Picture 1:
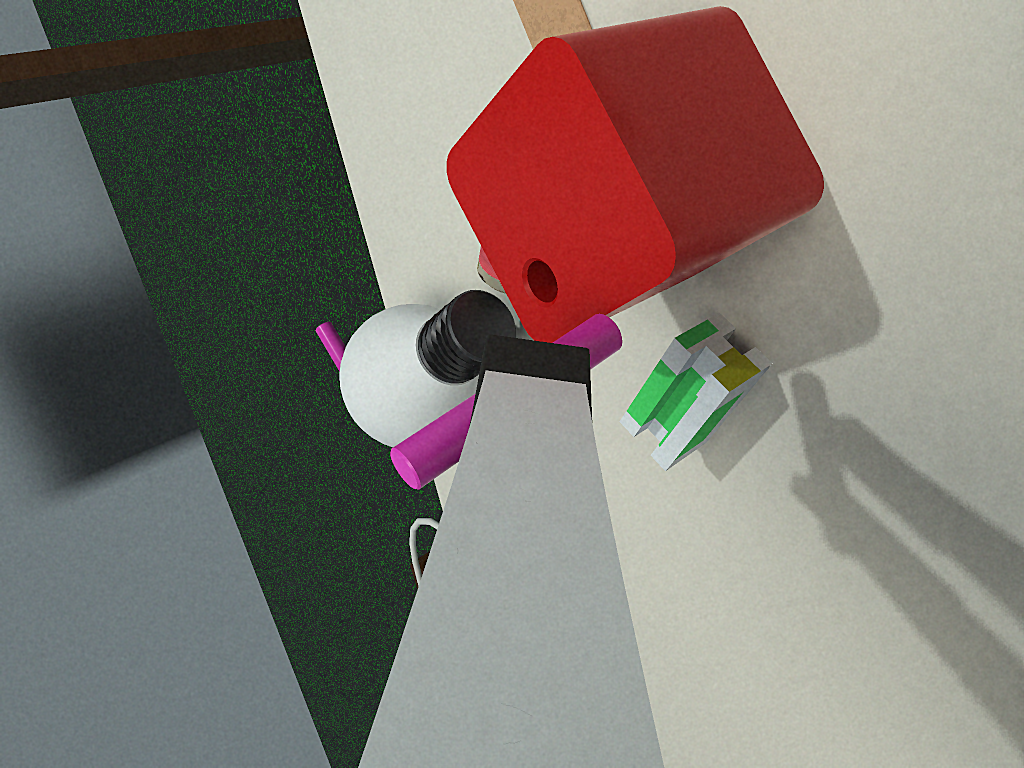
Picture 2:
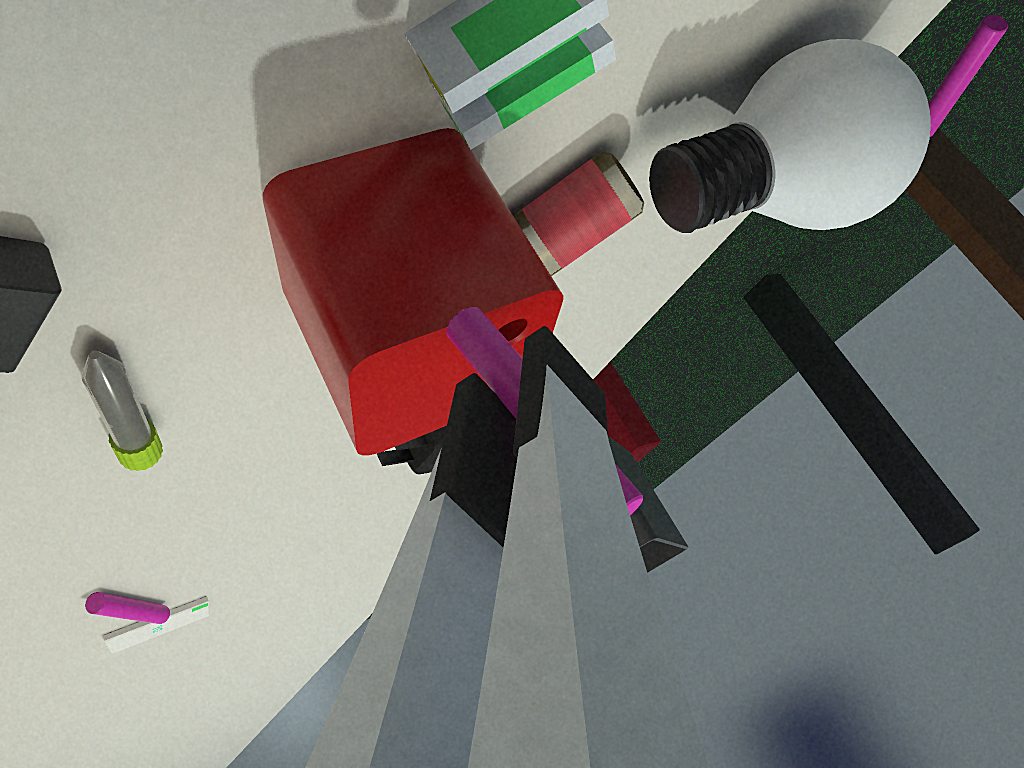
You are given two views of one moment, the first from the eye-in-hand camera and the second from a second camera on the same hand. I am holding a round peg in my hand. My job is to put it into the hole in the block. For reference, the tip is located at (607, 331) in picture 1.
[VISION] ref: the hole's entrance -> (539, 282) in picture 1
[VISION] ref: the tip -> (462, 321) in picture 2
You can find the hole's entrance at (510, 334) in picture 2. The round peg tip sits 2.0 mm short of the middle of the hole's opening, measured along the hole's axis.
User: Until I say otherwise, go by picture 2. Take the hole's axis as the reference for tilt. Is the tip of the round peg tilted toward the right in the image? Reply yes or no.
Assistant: no
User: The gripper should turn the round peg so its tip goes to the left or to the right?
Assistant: So the tip goes to the right.
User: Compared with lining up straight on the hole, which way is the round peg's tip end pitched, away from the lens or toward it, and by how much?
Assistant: Away from the lens, 3°
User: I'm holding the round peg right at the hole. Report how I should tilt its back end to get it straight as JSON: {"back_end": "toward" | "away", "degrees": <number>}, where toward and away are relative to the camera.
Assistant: {"back_end": "away", "degrees": 3}
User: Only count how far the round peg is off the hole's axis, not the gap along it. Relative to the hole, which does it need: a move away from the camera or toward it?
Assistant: away
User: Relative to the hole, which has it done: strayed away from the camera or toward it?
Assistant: toward
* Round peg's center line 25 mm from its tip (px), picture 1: (521, 390)
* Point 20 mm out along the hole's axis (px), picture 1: (473, 310)
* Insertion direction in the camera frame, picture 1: [0.74, -0.38, 0.56]
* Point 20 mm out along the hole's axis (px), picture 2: (549, 401)
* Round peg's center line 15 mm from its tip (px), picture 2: (503, 369)
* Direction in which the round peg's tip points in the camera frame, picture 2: [-0.59, -0.69, 0.41]
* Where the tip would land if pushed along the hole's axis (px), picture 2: (458, 314)
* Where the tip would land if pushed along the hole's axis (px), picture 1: (614, 328)
